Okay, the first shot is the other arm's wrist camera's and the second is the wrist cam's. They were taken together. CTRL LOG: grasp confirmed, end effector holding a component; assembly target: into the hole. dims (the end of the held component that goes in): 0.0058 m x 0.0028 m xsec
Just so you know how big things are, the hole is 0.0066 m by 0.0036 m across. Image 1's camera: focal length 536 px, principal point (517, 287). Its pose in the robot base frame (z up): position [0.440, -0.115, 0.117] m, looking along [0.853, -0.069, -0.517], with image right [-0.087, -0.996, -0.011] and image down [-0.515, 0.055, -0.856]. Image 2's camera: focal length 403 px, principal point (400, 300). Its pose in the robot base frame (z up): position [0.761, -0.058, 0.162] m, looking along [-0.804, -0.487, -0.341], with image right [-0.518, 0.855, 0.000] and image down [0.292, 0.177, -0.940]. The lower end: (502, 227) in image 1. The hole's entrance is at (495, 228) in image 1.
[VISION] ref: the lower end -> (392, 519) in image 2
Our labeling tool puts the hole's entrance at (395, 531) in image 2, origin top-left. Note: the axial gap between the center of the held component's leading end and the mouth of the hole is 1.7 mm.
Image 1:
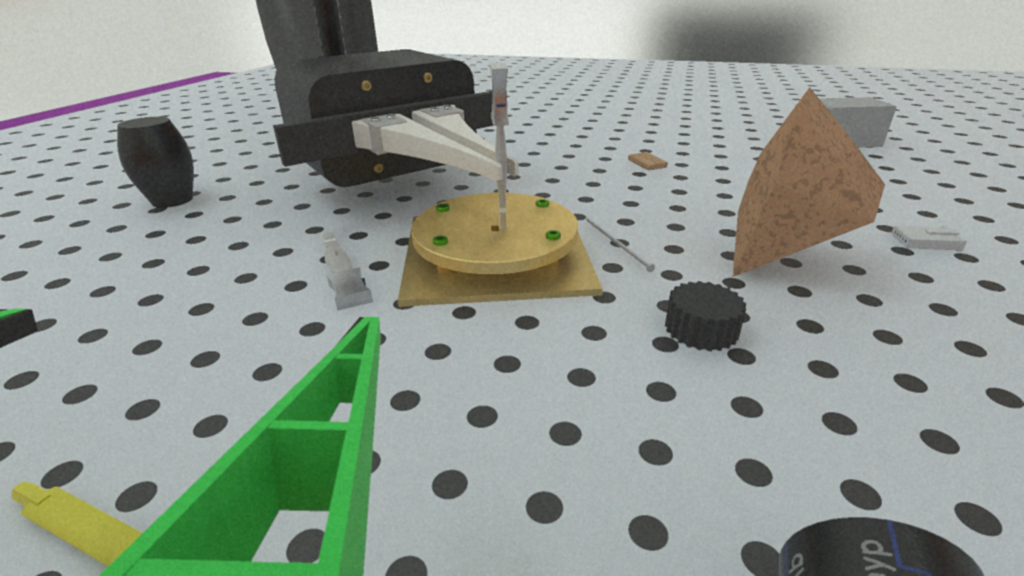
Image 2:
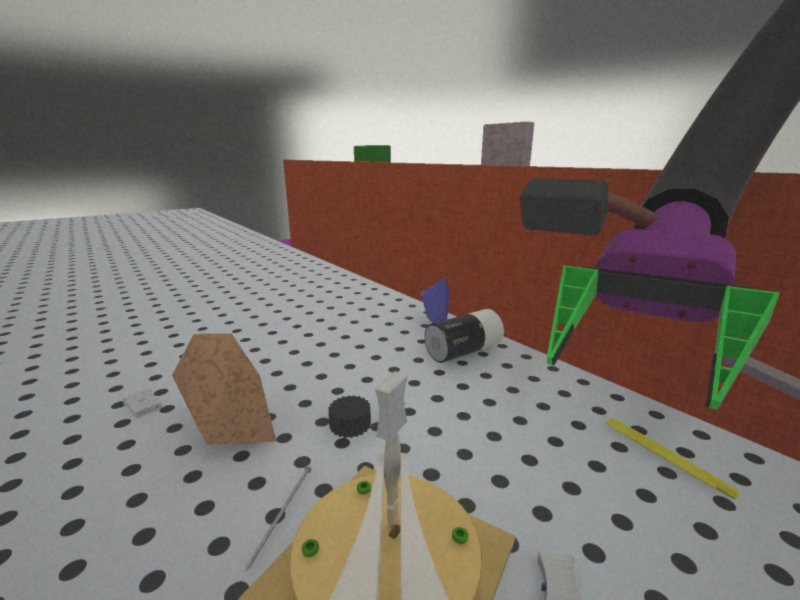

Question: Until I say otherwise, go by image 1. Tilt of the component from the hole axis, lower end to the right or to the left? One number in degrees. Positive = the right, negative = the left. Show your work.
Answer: Lower end at (502, 227)
50 mm back along its center line: (499, 110)
If it were straight, that would be at (499, 110)
The difference has a component of 0.0 px to the right
At about 2.57 px/mm, that's 0.0 / 2.57 = 0.0 mm
Its top leans asin(0.0 / 50) = 0° that way
So: 0
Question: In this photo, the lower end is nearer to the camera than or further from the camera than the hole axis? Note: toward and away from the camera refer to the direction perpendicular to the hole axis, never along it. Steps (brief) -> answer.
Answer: Image 1: lower end at (502, 227), hole at (495, 228)
Image 2: lower end at (392, 519), hole at (395, 531)
Let g be the gap along the axis, d the offset away from image 1's camera, and s the offset to the right in image 1
s ≈ 3.4 mm
In image 1 it looks 0.3 mm out along the axis: 0.91 g + 0.42 d = 0.3
In image 2 it looks 4.5 mm out along the axis: 0.64 g - 0.63 d + 0.44 s = 4.5
Solving: g = 1.7 mm, d = -3.0 mm
So: nearer
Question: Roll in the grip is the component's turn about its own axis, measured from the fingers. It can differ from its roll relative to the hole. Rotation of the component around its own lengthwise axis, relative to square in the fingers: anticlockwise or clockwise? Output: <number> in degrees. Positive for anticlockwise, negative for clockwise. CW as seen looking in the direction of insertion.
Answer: -30
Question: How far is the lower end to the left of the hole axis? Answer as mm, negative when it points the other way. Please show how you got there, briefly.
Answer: Lower end at (502, 227), hole at (495, 228)
Gap along the axis ≈ 1.7 mm
Pushed straight in, it lands at (503, 231)
Its miss has a component of 7.8 px to the right
Scale that way ≈ 2.27 px/mm
Offset = 7.8 / 2.27 = 3.4 mm
So: -3.4
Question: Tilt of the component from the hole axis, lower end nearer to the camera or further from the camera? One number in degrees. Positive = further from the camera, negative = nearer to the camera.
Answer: 0
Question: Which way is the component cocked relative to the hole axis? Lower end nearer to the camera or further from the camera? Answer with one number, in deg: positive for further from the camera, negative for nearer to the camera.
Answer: 0
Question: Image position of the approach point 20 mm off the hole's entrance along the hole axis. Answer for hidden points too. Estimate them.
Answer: (493, 185)
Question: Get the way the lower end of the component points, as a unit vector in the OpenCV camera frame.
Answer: [0.01, 0.86, 0.52]
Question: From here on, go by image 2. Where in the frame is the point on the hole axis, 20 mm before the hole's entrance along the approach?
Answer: (395, 493)
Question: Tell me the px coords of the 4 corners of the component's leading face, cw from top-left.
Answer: (393, 512), (399, 515), (392, 525), (386, 522)
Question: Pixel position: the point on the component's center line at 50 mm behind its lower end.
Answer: (392, 419)
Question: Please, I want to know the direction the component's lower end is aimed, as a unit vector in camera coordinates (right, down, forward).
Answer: [0.00, 0.94, 0.34]
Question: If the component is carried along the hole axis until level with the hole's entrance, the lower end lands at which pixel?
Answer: (392, 522)
